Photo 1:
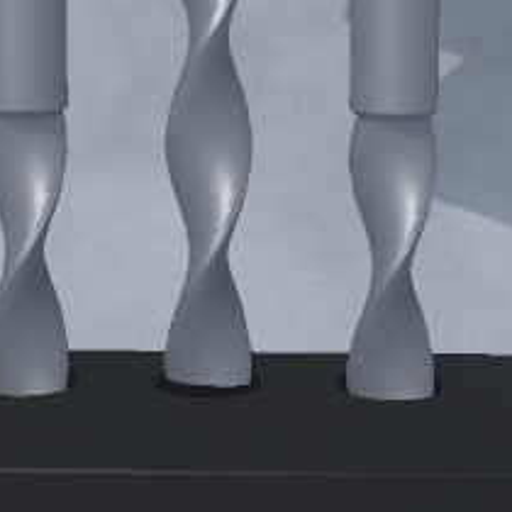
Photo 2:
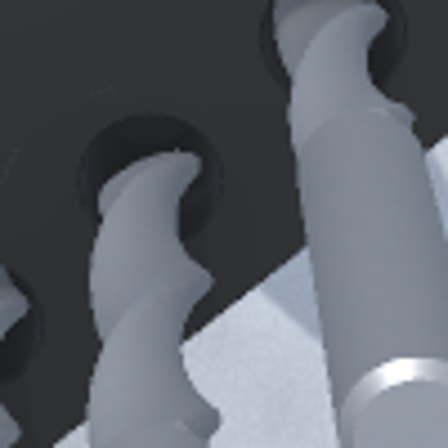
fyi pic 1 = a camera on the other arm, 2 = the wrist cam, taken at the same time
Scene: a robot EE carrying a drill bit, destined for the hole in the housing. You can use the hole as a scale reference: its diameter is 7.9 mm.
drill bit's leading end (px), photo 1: [208, 379]
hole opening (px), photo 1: [207, 381]
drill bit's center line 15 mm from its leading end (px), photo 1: [208, 177]
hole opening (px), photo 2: [150, 182]
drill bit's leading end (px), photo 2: [148, 183]
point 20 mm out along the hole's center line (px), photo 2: [154, 332]
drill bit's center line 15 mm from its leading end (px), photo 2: [151, 292]
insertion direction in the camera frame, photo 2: [-0.01, -0.23, 0.97]
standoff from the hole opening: 0 mm
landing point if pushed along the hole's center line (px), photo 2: [148, 182]
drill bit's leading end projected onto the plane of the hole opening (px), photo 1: [207, 381]
